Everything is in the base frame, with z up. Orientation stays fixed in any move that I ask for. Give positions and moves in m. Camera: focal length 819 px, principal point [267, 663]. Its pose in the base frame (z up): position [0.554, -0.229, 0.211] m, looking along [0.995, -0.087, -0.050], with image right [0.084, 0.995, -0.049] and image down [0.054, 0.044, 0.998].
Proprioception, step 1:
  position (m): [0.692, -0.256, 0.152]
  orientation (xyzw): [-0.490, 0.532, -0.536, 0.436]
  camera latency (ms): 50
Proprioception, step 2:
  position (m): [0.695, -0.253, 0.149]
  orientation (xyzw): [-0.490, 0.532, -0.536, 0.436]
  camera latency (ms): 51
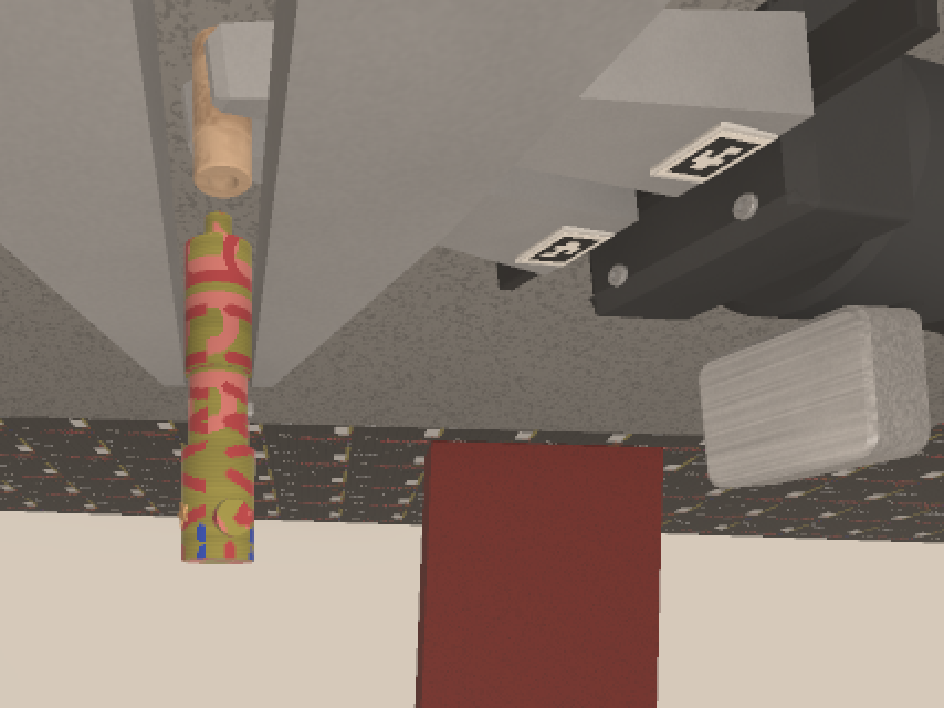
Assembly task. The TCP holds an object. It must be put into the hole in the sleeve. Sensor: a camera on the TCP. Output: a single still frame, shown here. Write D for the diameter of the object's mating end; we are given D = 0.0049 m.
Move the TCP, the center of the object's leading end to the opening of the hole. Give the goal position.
[0.698, -0.253, 0.141]

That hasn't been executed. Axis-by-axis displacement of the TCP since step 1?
[0.003, 0.003, -0.003]
